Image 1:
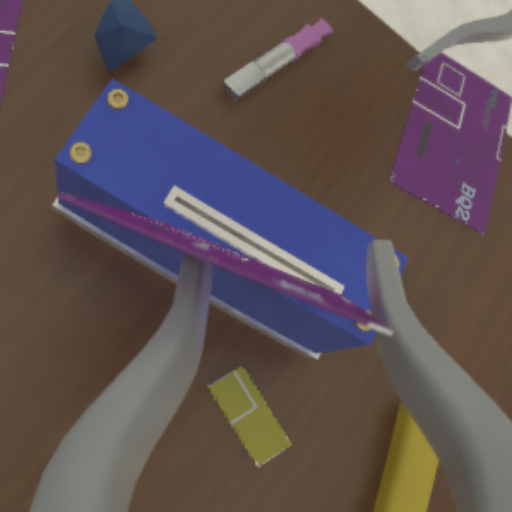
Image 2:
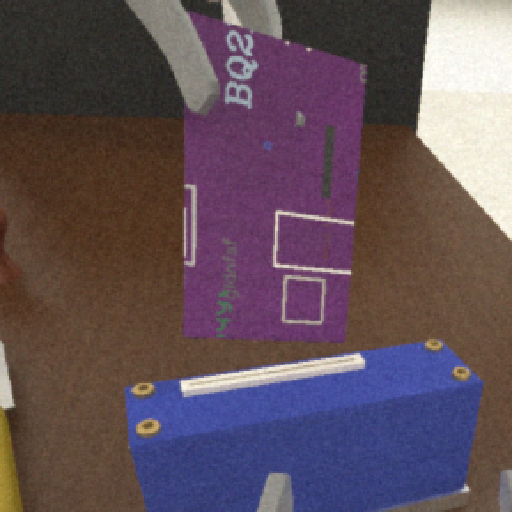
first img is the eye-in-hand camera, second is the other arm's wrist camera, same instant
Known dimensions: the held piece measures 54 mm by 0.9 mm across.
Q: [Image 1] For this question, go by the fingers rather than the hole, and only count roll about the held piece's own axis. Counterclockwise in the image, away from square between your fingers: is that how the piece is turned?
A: No

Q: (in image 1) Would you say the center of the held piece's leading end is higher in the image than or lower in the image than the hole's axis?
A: Lower

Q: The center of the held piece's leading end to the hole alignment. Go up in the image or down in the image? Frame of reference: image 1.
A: Up

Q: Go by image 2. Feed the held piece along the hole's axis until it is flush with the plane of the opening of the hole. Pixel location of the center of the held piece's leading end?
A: (271, 361)

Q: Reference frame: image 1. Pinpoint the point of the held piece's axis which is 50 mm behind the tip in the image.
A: (238, 262)

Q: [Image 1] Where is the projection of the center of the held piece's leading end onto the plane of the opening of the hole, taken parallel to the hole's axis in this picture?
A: (245, 265)

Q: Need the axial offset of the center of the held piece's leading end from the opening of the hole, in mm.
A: 7.9 mm

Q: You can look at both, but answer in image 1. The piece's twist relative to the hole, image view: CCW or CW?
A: CCW

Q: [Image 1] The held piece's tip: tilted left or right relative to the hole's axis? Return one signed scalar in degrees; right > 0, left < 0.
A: 18

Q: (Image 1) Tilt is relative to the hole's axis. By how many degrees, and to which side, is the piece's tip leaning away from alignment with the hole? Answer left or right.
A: 18 degrees, right

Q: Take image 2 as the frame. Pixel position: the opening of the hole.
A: (276, 371)

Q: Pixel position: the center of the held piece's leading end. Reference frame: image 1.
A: (252, 260)

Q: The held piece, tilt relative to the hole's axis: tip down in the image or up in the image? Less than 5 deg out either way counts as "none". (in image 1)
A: Up

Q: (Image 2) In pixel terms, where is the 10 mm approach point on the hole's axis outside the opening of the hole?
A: (274, 343)

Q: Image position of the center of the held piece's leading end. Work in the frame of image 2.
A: (270, 340)

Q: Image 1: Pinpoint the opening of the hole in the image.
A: (256, 245)

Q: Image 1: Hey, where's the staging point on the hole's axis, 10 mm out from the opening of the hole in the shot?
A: (265, 238)

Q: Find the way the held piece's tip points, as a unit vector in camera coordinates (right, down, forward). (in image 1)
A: [0.03, 0.10, 0.99]
